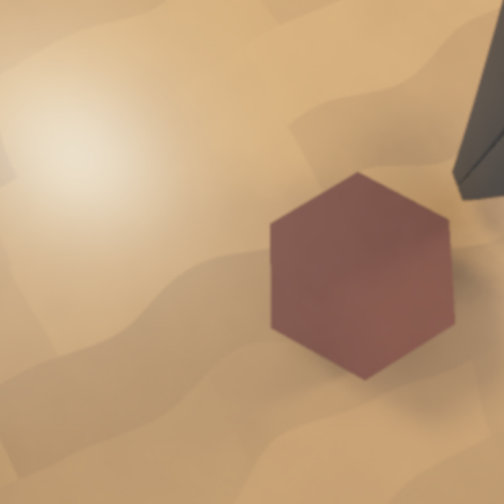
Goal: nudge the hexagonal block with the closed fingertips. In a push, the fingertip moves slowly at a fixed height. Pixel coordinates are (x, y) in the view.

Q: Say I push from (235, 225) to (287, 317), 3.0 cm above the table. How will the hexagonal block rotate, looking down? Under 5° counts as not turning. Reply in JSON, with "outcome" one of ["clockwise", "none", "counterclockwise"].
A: {"outcome": "counterclockwise"}
